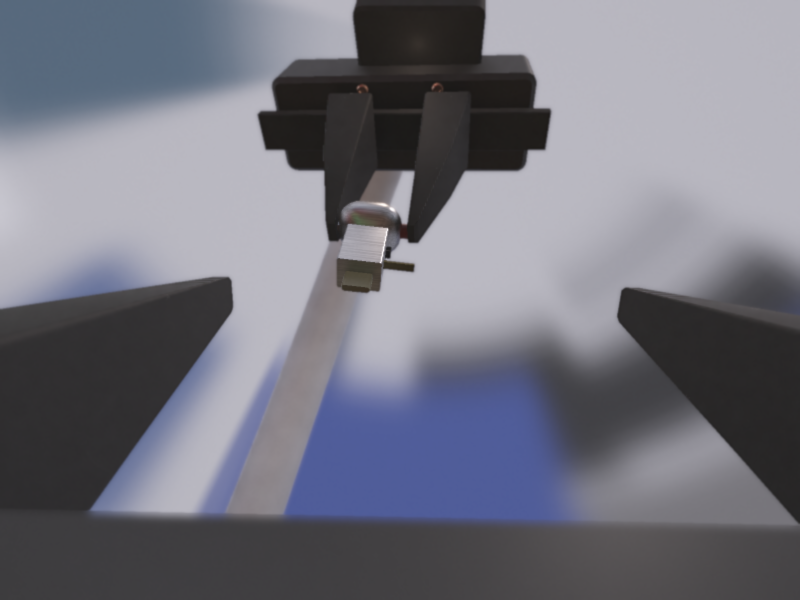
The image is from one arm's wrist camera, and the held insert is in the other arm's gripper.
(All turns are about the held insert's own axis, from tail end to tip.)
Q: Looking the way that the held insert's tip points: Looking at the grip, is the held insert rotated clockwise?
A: no
